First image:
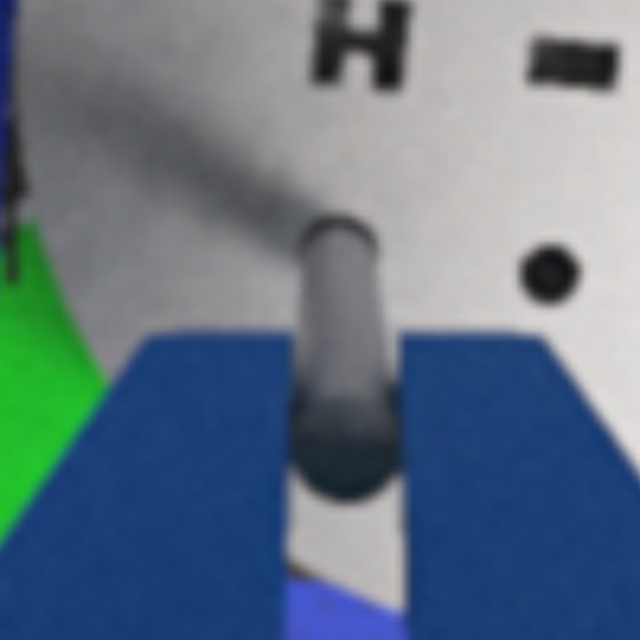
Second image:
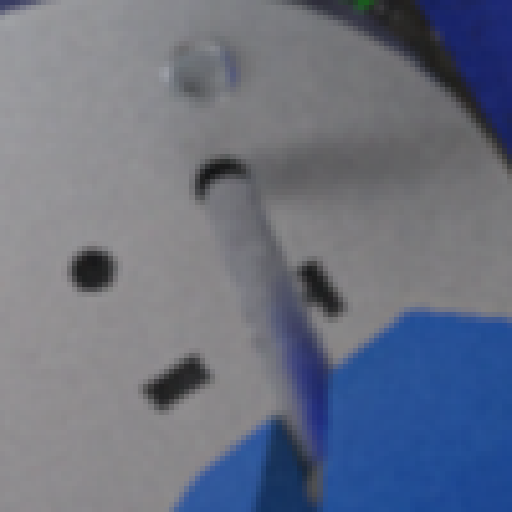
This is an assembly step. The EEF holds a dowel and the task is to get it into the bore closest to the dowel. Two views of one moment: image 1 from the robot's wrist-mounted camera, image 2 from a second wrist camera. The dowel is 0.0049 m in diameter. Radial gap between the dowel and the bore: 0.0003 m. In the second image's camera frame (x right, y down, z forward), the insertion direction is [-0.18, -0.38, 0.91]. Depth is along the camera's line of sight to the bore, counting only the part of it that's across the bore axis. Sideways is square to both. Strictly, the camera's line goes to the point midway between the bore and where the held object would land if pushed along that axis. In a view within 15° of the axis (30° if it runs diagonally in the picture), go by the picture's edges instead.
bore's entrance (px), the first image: [338, 253]
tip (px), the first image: [339, 265]
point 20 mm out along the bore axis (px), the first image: [338, 307]
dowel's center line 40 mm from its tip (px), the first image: [345, 401]
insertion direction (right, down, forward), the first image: [0.00, -0.07, 1.00]
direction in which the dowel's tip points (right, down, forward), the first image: [-0.01, -0.07, 1.00]
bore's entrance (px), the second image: [223, 185]
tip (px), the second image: [230, 203]
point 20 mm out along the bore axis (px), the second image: [260, 271]
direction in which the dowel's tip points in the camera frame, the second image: [-0.17, -0.38, 0.91]
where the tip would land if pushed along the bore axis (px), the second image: [222, 185]
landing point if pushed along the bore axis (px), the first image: [339, 254]
